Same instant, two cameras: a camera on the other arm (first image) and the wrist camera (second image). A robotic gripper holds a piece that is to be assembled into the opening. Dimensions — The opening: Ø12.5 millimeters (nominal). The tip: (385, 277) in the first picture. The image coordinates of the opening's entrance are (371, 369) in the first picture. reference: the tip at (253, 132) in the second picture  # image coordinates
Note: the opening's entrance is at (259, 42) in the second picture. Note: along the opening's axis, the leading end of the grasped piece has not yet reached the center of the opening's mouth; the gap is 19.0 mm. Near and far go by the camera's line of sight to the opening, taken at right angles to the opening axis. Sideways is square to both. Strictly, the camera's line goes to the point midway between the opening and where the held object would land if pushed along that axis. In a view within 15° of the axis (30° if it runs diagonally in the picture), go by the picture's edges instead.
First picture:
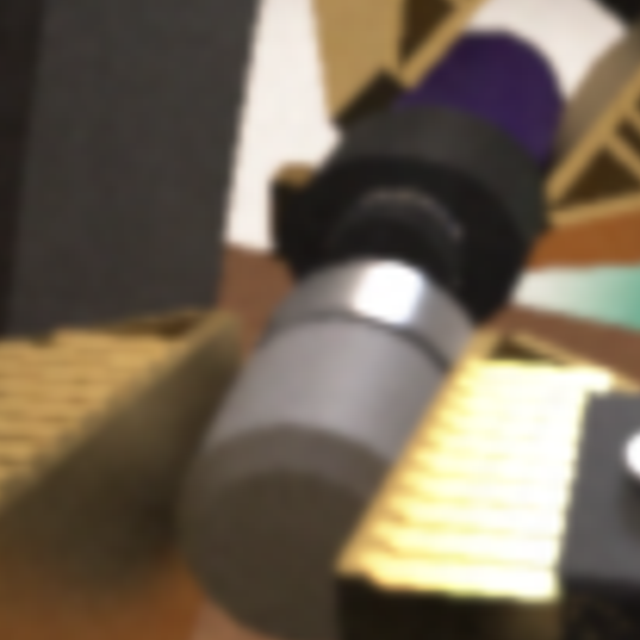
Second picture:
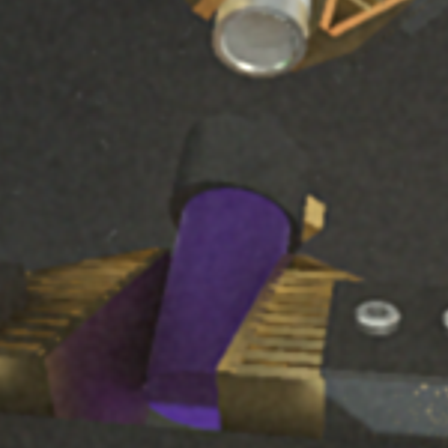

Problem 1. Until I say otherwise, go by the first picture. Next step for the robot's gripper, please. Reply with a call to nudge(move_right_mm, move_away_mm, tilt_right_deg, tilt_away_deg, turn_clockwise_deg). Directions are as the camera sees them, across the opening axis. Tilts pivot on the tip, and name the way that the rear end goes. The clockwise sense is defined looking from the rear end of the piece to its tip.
nudge(1.7, -2.6, -3, 0, 0)
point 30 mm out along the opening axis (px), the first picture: (437, 206)
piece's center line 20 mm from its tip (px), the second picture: (234, 230)
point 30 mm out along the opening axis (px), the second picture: (240, 171)
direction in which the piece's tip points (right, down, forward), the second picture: [0.06, -0.86, 0.51]
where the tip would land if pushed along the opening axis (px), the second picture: (264, 55)
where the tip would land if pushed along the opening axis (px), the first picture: (337, 389)
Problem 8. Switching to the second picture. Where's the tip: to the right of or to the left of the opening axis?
right
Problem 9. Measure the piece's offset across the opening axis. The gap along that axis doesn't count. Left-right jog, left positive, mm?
1 mm
